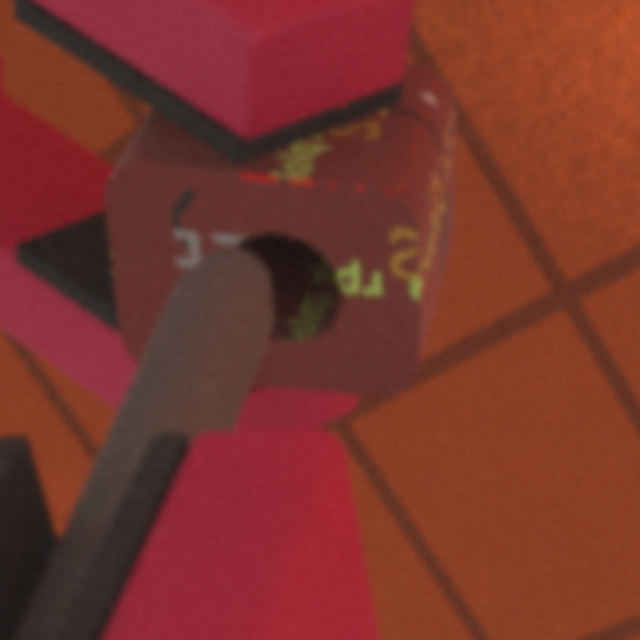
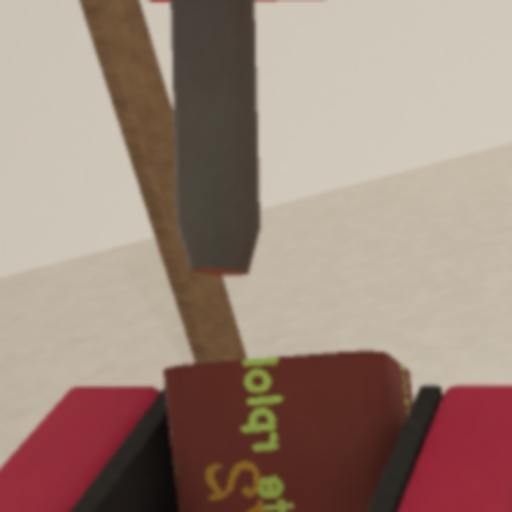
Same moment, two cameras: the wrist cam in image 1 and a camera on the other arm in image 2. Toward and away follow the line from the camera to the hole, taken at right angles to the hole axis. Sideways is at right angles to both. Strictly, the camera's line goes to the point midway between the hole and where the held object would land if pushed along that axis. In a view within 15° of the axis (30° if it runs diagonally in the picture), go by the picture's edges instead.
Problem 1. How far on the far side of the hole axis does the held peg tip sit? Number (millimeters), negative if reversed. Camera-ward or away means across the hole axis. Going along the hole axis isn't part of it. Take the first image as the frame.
-5.7

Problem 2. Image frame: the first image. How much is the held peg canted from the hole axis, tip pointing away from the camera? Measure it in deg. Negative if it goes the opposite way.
-5

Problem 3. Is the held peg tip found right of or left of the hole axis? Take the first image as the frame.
Left

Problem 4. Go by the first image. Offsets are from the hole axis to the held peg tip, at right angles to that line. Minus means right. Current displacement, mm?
3.5 mm
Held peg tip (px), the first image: (235,276)
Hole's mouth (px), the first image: (280,290)
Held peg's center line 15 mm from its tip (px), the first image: (190,387)
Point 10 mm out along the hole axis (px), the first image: (257,347)
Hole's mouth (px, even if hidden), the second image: (303,371)
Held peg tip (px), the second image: (220,271)
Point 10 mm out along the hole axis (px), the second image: (292,275)
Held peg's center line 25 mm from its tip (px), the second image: (213,22)
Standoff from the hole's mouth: 10.6 mm
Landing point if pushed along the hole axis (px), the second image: (232,376)
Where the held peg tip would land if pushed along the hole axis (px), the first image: (261,217)

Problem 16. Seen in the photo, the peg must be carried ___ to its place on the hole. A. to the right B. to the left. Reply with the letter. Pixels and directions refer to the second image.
A

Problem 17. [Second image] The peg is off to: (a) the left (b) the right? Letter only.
a

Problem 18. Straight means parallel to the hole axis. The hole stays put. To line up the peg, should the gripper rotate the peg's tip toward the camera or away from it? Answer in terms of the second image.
Rotate the tip 2° toward the camera.
